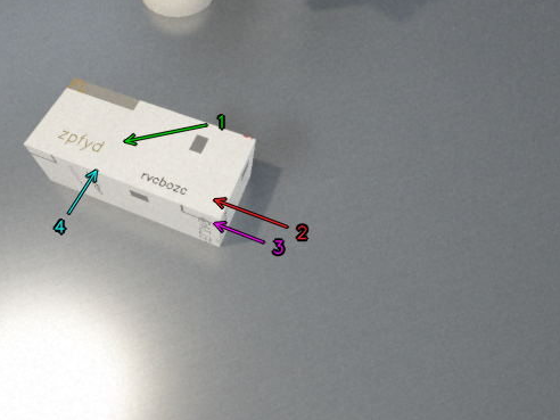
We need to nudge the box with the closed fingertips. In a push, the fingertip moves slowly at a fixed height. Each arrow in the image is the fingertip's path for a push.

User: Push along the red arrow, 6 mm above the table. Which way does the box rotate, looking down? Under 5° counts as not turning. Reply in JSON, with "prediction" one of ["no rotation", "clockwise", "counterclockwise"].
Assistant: {"prediction": "no rotation"}

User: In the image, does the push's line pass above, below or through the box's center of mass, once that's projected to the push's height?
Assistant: Through it

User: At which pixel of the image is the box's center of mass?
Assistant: (145, 161)

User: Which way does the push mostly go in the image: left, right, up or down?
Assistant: left

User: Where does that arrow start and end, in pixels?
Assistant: From (287, 227) to (215, 200)
